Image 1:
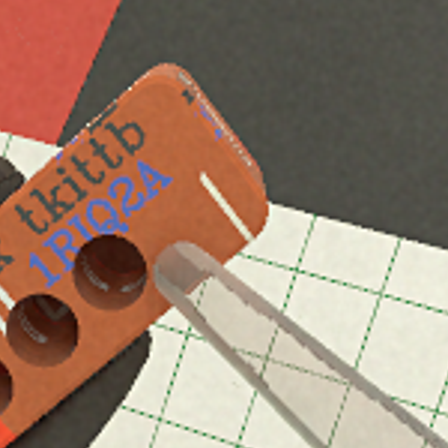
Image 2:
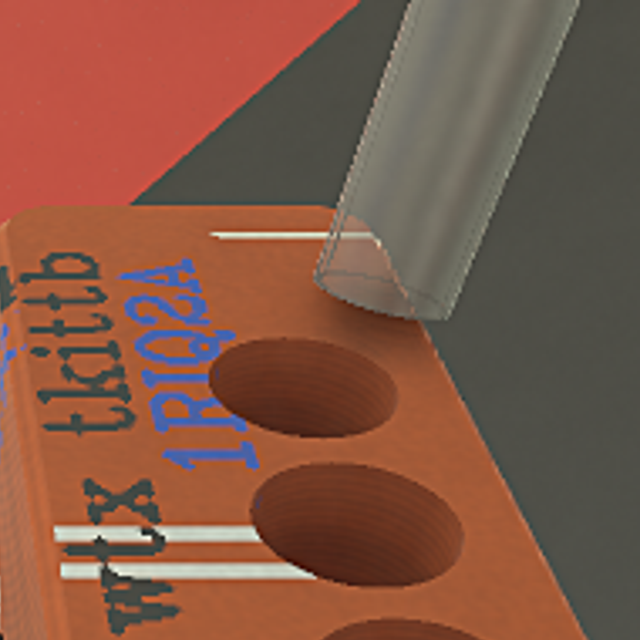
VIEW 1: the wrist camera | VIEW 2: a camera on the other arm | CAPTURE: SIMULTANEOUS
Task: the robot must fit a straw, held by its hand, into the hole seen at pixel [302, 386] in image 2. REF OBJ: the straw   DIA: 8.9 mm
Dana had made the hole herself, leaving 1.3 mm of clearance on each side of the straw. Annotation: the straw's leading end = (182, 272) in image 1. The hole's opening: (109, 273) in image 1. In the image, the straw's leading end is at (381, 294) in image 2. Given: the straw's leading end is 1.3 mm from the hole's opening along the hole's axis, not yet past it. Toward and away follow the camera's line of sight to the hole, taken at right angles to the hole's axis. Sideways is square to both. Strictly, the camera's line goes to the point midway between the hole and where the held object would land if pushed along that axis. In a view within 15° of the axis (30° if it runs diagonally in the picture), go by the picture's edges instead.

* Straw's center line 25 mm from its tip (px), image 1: (224, 310)
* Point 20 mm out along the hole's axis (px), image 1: (98, 301)
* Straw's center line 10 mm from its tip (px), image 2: (444, 130)
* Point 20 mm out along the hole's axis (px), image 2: (391, 38)
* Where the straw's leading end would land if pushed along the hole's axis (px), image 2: (375, 313)
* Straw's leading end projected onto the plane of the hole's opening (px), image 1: (182, 270)
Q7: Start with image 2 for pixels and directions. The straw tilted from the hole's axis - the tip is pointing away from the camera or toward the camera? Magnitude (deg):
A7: Toward, 14 deg
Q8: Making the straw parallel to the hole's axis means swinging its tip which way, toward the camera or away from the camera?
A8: Away
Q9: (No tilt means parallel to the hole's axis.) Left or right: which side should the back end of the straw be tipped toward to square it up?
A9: Left
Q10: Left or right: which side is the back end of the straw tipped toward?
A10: Right
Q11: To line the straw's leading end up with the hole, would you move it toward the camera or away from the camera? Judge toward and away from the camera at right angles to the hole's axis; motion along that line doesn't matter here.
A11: Toward
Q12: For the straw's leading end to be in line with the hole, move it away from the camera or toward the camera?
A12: Toward
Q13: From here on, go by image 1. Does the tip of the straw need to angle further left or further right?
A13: Further right
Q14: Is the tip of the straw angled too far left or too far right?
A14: Too far left
